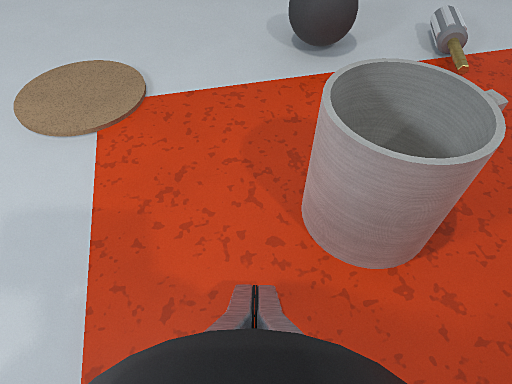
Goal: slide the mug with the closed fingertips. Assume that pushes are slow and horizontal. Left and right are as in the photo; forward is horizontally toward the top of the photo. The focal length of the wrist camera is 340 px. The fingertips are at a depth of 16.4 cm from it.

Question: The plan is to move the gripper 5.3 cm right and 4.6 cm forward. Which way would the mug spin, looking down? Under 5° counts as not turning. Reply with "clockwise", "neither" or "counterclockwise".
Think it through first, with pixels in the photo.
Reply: The push goes from (254, 296) to (348, 219).
In the photo, it goes mostly right.
The center of mass is at (387, 172). Projected to the push's height, it's at (377, 196).
The push's line passes through the center of mass.
Pushing right, through the center of mass, slides it with almost no turn.
Answer: neither

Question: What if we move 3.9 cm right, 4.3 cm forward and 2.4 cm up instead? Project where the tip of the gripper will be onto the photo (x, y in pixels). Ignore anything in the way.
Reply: (332, 197)
